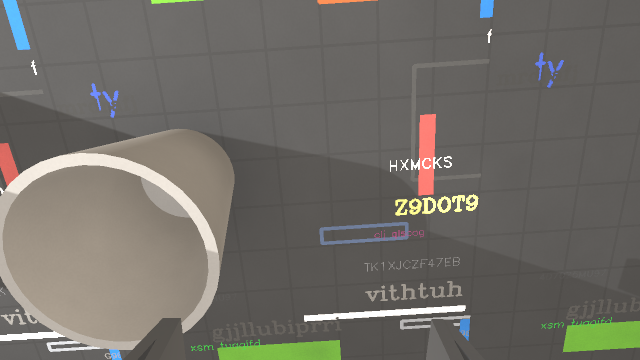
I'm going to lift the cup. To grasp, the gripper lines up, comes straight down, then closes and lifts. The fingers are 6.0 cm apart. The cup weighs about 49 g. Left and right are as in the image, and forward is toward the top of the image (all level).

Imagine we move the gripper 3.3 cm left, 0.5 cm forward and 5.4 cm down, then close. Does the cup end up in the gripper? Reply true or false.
true

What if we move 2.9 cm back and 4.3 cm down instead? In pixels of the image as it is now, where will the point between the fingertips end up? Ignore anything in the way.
(309, 323)

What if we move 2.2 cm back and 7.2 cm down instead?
(309, 265)

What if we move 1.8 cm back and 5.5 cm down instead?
(309, 280)

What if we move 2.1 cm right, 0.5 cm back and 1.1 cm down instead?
(382, 330)

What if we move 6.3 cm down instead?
(309, 229)

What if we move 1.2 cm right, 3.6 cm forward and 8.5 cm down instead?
(336, 128)

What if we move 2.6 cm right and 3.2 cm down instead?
(389, 271)
